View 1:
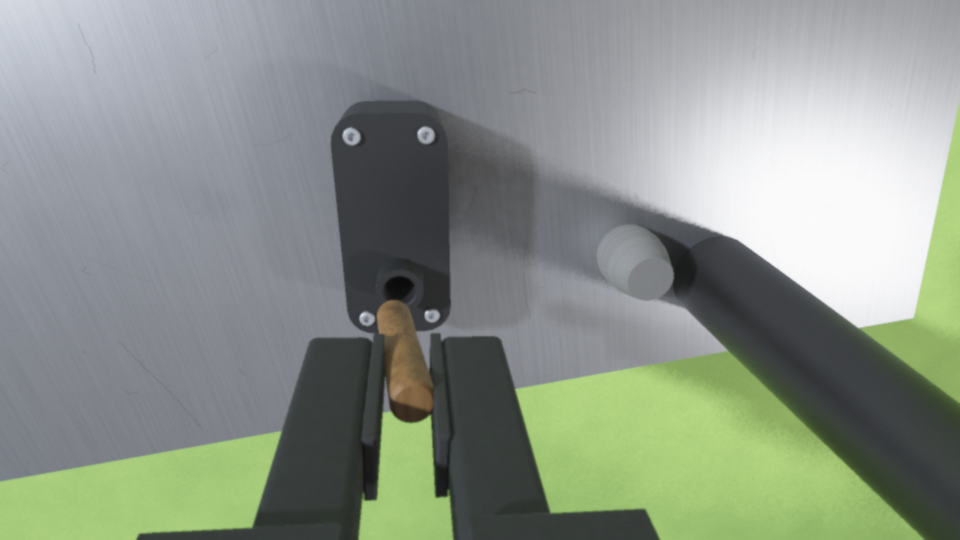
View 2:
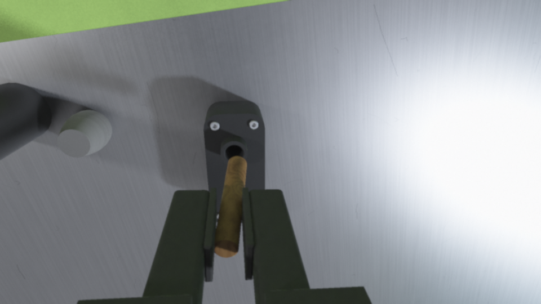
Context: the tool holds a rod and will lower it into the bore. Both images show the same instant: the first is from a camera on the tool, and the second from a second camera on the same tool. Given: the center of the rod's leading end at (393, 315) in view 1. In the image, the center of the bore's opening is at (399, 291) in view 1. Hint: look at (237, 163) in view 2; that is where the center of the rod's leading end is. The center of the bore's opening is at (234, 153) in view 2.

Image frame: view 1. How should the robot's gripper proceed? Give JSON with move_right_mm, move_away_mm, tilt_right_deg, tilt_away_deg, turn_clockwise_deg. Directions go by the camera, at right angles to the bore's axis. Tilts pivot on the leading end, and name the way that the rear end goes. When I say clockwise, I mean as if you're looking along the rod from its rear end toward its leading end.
{"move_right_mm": 1.3, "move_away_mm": -0.9, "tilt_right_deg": -5, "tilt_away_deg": 10, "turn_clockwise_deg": 0}

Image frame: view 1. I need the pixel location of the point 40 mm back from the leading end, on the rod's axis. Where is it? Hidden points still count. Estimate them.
(409, 384)

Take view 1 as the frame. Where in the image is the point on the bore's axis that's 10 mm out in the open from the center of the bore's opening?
(399, 308)

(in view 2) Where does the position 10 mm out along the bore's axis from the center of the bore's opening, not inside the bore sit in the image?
(234, 162)

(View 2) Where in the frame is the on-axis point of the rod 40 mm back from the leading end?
(228, 232)

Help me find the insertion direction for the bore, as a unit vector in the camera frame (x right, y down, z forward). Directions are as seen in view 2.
[-0.11, -0.40, 0.91]

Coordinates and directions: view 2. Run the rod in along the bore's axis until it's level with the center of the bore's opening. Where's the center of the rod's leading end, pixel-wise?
(237, 152)

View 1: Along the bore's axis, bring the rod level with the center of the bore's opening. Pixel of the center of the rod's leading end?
(394, 294)

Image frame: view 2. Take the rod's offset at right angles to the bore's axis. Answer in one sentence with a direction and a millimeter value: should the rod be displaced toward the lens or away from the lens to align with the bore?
It should be displaced 0.8 mm away from the lens.

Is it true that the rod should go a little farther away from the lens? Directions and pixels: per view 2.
Yes
